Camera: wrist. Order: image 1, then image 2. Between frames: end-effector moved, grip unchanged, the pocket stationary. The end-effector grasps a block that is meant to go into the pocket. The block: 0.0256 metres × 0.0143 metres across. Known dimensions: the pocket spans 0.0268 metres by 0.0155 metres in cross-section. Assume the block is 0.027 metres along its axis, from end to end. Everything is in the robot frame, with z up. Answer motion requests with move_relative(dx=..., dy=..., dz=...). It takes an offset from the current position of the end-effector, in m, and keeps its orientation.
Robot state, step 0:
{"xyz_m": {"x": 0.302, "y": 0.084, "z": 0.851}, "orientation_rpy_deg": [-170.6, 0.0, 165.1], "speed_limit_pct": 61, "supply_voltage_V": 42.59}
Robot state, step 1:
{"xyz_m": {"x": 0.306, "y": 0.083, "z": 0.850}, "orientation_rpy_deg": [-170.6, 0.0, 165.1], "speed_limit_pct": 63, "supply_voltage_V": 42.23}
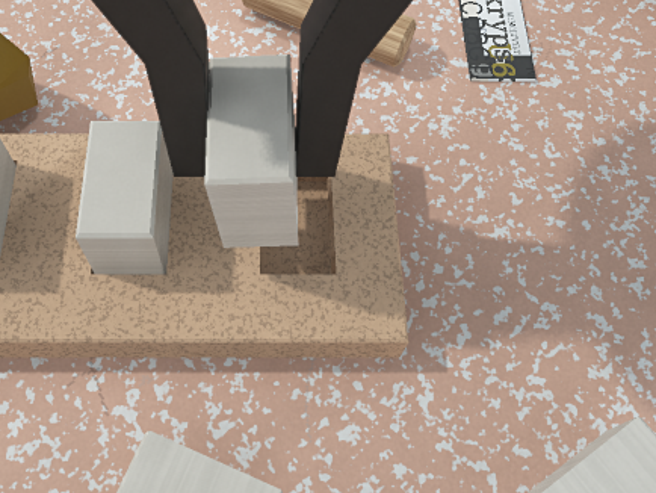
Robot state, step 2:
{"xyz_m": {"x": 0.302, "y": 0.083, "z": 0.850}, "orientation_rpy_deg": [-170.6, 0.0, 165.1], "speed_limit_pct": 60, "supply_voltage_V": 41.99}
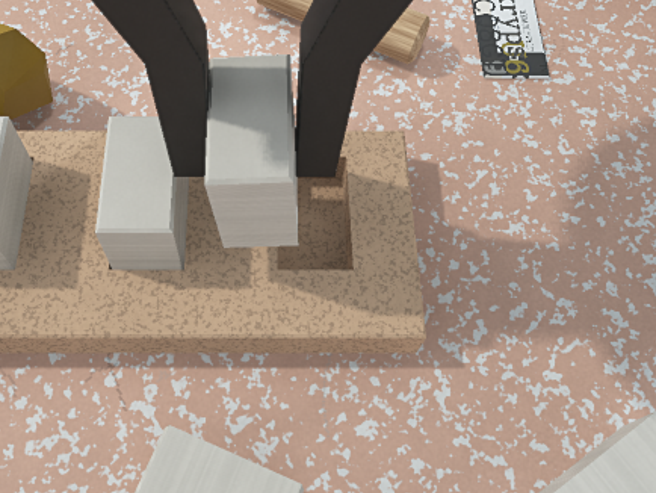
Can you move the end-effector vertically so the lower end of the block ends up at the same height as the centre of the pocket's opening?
move_relative(dx=0.000, dy=0.000, dz=-0.010)
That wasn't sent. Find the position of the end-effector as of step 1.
{"x": 0.306, "y": 0.083, "z": 0.850}
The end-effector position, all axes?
{"x": 0.302, "y": 0.083, "z": 0.850}
